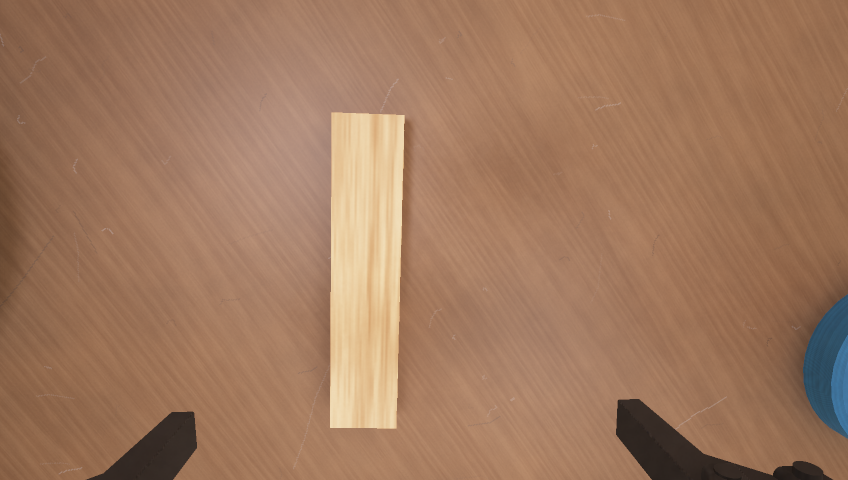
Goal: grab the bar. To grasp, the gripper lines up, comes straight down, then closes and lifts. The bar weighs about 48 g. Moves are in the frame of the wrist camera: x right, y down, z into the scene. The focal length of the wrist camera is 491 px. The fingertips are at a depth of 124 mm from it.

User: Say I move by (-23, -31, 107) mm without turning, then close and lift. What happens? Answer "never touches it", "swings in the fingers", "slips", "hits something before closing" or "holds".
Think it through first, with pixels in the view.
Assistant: Open fingertips: (252, 275) and (478, 271)
Their height above the table: 8 mm
Way in: clear.
The fingers overlap it by 10 mm from their tips.
Width at the pads: 30 mm
Once gripped, the pads press on it head-on.
Weight: about 48 g
Center of mass: (367, 274), 0 mm horizontally from the middle of where it's gripped
The pads can hold that.
Answer: holds

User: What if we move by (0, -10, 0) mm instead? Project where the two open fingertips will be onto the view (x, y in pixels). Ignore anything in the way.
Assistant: (195, 389) and (616, 378)

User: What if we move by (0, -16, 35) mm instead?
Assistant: (247, 338) and (574, 331)

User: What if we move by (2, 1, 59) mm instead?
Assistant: (275, 370) and (560, 362)

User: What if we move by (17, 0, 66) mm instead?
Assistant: (320, 363) and (594, 356)
